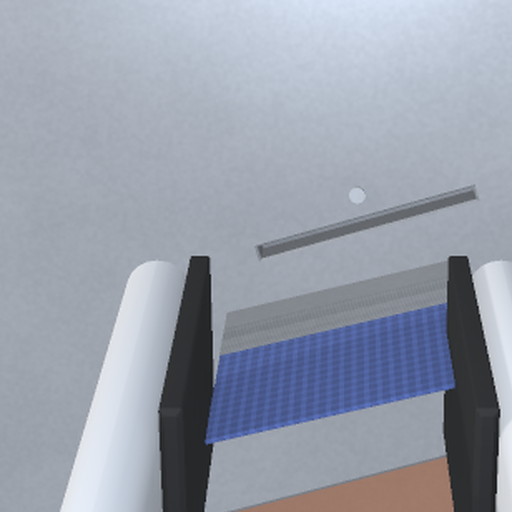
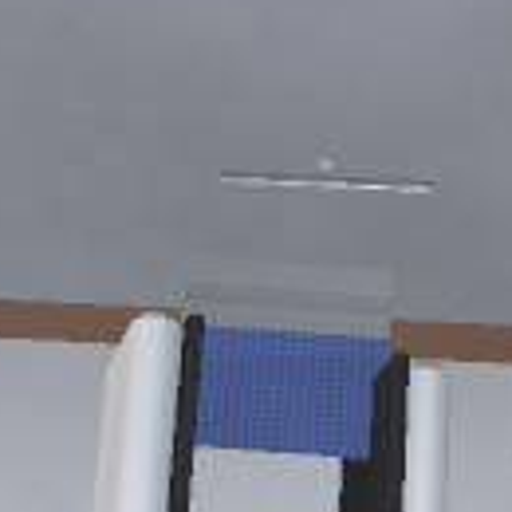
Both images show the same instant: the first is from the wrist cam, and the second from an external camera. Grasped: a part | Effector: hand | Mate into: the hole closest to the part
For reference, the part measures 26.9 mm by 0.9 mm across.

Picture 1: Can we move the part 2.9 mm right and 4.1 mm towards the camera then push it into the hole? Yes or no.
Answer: No. Tilt the part's back end 4° towards the camera, pivoting on its leading end. Then make that move, and guide it straight in.
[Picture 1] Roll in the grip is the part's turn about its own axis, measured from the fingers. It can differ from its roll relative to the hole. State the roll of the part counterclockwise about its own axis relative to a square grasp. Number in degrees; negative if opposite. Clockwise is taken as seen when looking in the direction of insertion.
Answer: 15
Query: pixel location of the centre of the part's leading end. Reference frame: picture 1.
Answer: [339, 289]
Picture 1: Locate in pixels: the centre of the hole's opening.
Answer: [366, 223]
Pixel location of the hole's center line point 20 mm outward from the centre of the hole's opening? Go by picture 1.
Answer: [365, 283]
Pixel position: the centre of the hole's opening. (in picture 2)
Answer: [326, 181]
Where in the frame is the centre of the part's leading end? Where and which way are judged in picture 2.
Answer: [290, 265]
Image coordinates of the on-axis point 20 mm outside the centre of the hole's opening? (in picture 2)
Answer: [318, 307]
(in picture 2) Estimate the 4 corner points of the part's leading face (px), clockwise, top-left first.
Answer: [190, 255], [390, 271], [390, 274], [190, 259]
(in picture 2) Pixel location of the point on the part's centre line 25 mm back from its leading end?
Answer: [277, 436]
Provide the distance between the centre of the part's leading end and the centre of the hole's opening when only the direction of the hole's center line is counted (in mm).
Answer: 11.7 mm
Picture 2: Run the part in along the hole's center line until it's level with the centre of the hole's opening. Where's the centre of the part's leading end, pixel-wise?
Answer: [295, 193]
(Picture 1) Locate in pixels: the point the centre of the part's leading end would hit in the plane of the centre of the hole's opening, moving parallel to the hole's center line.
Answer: [341, 254]
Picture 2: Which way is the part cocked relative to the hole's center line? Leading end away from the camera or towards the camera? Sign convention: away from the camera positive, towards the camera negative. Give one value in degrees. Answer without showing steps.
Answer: -4
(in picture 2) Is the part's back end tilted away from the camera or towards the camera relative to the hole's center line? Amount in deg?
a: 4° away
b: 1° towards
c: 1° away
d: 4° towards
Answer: a
